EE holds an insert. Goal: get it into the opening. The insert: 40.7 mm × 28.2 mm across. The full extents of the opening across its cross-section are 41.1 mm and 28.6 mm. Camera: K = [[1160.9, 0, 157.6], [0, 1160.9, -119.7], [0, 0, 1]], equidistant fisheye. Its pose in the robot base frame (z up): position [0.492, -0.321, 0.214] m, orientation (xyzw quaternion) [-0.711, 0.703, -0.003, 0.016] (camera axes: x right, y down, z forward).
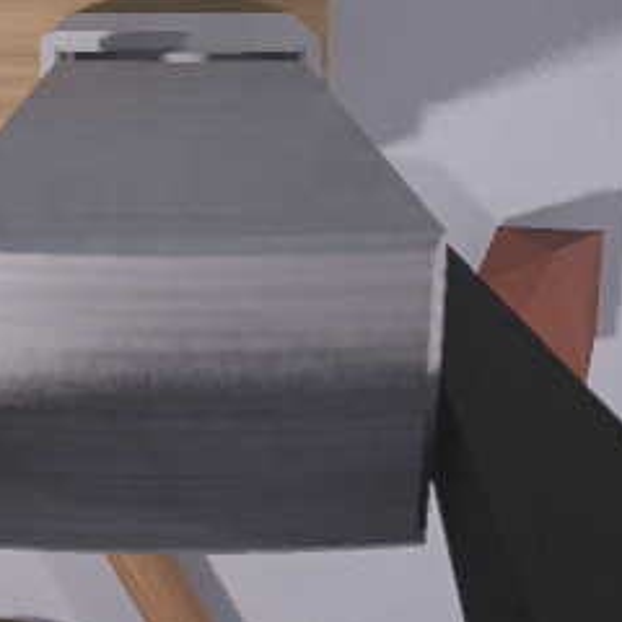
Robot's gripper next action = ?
It's lined up and straight, so guide it straight in.
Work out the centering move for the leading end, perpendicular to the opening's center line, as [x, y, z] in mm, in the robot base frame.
[0.0, 0.0, 0.0]
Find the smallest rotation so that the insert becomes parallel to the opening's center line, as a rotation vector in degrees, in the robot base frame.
[0, 0, 0]
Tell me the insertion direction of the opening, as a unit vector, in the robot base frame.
[0.00, 0.00, -1.00]
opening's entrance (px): [180, 134]
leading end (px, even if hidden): [180, 144]
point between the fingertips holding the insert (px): [180, 261]
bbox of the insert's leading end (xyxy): [64, 67, 296, 218]
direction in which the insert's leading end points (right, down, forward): [0.02, 0.03, 1.00]
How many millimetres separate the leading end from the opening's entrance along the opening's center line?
Unclear from nearly end-on: probably 4 to 25 mm. A side view would help.
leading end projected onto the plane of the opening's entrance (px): [180, 134]
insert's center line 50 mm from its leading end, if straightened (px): [180, 223]
